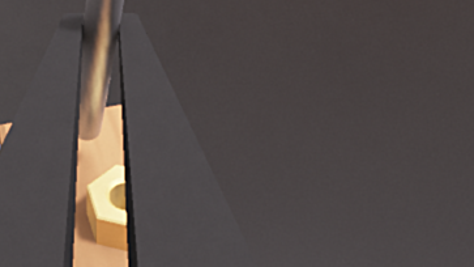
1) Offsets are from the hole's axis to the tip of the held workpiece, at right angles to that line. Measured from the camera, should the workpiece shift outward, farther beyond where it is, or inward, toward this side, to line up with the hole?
Inward
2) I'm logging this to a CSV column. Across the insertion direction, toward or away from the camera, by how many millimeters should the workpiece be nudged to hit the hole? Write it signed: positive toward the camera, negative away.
17.5
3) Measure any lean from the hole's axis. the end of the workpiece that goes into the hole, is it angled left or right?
left
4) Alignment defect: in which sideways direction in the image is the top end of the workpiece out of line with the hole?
Right
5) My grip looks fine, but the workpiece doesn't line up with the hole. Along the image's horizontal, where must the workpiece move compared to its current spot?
To the right of it.
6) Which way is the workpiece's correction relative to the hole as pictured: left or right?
Right
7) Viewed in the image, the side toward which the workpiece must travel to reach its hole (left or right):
Right
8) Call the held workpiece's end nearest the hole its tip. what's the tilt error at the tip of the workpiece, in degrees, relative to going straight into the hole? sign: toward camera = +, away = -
-16°
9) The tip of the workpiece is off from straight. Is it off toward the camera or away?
away
